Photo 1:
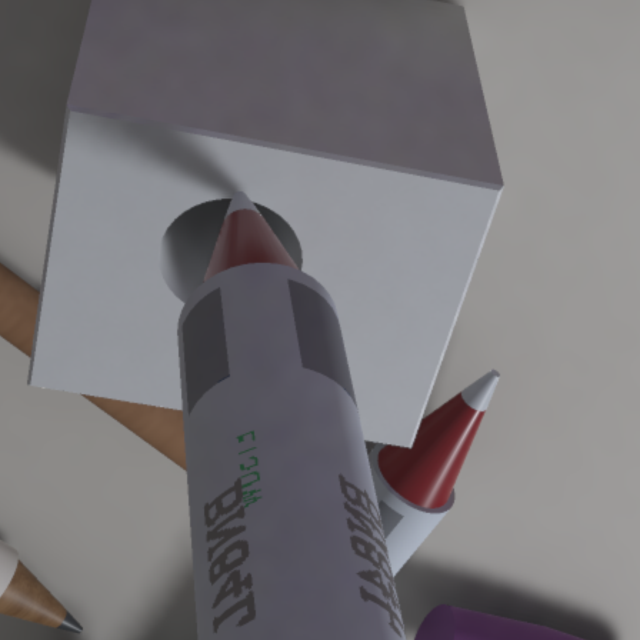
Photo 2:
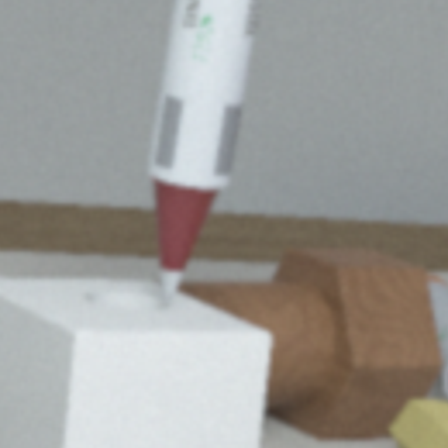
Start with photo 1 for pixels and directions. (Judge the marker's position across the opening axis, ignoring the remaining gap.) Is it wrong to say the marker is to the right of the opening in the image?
No
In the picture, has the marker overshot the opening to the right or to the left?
It has overshot to the right.
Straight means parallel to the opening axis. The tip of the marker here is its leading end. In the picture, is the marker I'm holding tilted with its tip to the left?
Yes
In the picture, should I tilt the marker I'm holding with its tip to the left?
No
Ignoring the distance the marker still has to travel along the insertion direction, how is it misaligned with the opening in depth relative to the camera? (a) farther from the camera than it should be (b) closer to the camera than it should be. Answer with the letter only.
b
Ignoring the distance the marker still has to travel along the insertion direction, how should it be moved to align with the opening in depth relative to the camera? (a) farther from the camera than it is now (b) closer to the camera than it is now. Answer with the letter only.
a
